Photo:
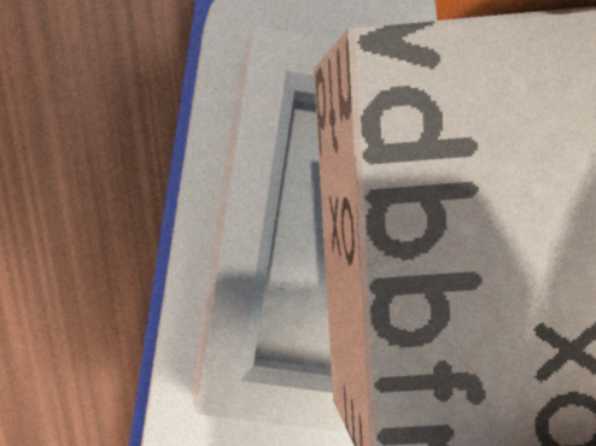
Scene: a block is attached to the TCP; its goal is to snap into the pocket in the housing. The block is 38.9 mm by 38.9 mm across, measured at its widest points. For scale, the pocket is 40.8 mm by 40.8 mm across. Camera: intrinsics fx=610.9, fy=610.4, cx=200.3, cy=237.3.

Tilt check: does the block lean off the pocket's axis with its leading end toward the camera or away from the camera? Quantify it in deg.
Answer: away, 7°
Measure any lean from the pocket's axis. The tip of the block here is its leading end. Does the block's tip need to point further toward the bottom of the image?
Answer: Yes
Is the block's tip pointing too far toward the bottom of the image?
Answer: No
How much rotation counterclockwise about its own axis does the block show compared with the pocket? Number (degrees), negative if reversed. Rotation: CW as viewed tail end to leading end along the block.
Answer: +13
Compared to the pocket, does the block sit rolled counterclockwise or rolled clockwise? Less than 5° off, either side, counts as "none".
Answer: counterclockwise
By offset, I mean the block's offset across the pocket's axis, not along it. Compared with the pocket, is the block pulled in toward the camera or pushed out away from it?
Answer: Pushed out
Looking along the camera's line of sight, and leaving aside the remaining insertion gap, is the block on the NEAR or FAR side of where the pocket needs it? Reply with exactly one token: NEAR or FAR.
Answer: FAR
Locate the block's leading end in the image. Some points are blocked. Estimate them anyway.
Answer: (492, 226)
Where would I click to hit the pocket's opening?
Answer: (413, 248)
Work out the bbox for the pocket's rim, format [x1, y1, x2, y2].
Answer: [255, 86, 565, 404]
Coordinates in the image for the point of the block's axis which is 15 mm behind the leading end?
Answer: (564, 241)
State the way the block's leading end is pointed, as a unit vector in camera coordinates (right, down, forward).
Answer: [0.04, -0.11, 0.99]
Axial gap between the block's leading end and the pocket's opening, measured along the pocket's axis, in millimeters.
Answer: 19 mm
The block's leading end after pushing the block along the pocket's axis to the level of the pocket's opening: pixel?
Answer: (421, 227)
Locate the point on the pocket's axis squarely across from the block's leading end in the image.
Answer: (483, 253)
